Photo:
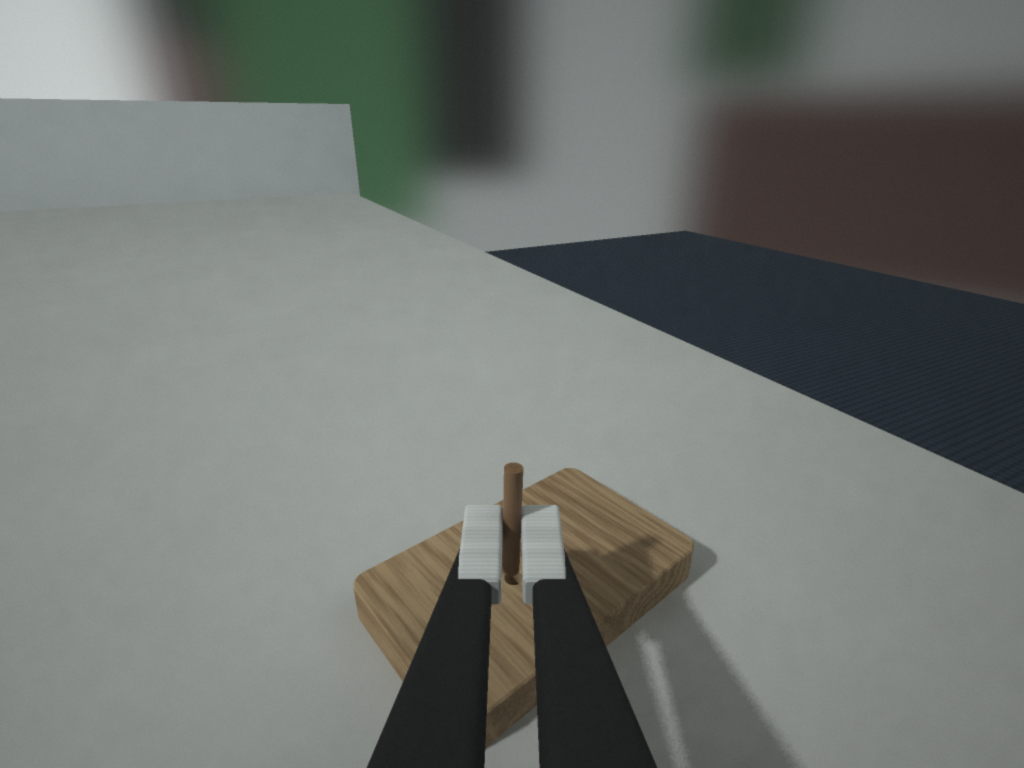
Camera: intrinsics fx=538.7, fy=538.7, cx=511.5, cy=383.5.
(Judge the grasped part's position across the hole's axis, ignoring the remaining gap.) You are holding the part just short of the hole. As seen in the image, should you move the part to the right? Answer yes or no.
Yes
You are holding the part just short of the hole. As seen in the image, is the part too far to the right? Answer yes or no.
No
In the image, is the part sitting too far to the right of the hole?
No
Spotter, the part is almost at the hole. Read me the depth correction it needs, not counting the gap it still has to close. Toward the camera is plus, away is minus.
-9 mm
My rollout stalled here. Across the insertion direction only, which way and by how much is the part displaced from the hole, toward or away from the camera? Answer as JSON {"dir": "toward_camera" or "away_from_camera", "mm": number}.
{"dir": "toward_camera", "mm": 9}
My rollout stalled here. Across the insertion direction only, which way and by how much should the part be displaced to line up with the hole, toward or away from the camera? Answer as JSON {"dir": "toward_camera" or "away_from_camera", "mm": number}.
{"dir": "away_from_camera", "mm": 9}
